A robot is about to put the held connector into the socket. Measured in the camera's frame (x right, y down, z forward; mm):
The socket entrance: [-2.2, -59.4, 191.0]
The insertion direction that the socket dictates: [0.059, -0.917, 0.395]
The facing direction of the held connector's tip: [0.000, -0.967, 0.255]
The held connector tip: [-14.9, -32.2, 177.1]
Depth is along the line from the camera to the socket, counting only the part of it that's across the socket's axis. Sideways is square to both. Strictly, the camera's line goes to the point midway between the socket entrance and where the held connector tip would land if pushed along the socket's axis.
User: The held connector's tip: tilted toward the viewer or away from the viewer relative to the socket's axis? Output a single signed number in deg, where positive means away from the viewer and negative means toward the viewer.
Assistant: -8
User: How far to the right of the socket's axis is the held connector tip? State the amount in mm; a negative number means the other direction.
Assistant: -11.0
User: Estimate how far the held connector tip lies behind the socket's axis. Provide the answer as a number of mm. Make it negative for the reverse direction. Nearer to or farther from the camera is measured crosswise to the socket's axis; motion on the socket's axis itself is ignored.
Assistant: -0.9
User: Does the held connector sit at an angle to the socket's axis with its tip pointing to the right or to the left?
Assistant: Left
